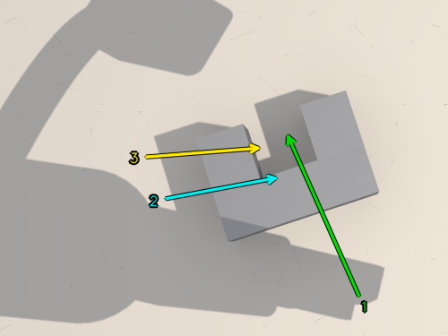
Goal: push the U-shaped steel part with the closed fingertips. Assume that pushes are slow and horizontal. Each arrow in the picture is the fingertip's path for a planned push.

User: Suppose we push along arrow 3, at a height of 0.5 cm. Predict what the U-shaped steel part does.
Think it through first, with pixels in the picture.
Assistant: The push goes from (146, 156) to (258, 148).
In the picture, it goes mostly right.
The center of mass is at (291, 173).
The push's line passes above the center of mass.
Pushing right, above the center of mass, turns it clockwise.
Answer: It slides, and turns clockwise by about 30° (seen from above).
